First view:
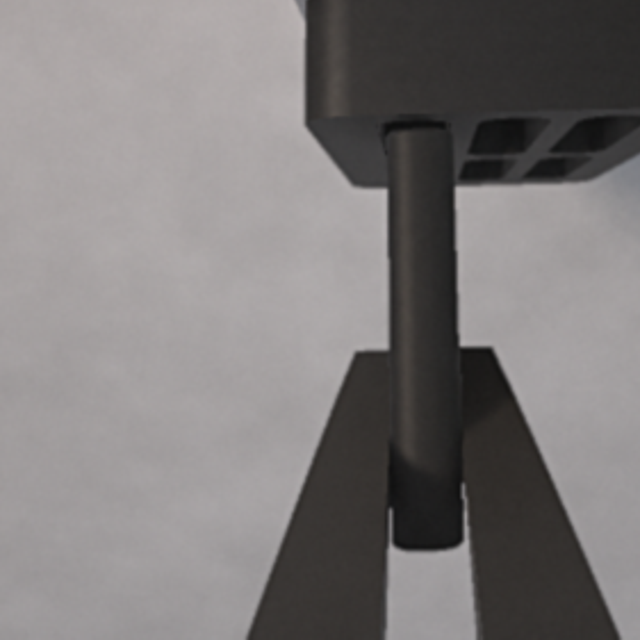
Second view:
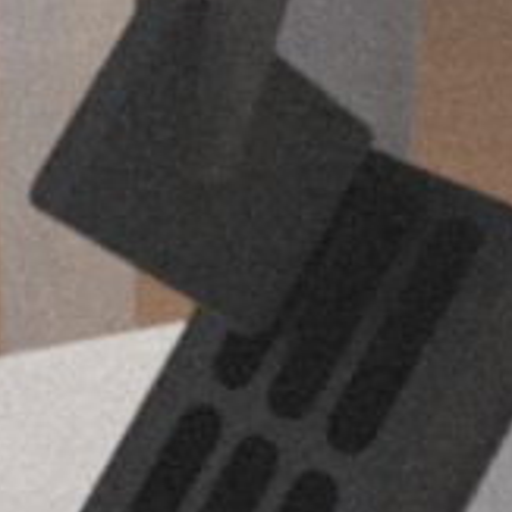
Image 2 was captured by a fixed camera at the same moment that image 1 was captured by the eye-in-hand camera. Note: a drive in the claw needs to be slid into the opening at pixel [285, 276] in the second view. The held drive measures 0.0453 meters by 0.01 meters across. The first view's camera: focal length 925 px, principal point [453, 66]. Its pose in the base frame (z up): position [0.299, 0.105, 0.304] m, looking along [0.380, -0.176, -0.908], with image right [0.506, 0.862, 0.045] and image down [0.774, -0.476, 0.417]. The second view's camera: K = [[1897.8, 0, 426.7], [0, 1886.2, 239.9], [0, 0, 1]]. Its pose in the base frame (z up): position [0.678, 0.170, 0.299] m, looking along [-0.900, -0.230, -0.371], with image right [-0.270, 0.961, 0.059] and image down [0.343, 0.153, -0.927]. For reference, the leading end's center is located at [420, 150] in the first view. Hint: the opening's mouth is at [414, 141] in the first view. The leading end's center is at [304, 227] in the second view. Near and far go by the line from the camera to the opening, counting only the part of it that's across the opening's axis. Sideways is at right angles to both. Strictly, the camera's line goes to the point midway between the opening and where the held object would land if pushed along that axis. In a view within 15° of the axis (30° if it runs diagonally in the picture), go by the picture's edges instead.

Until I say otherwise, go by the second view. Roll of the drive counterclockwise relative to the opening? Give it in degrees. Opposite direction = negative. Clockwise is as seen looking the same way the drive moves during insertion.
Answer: 0
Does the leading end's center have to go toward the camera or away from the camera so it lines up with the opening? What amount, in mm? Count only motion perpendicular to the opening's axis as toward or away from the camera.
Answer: away, 0.1 mm
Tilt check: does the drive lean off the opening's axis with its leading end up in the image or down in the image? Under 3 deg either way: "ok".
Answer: ok
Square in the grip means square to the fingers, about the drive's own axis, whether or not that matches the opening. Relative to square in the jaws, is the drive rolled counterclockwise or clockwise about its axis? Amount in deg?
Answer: 0 deg
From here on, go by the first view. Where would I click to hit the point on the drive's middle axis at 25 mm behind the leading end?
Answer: [423, 304]
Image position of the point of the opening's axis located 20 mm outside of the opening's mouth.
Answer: [417, 255]
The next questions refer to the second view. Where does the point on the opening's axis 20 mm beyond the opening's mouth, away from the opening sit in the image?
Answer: [219, 234]
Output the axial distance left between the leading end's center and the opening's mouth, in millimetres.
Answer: 2.9 mm
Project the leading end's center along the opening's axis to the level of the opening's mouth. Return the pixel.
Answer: [313, 233]
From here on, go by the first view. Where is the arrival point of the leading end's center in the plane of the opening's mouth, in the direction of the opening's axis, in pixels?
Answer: [420, 133]
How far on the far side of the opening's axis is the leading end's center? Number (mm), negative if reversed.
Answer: -9.5
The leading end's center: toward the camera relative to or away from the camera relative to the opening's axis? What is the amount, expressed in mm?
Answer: toward, 9.5 mm
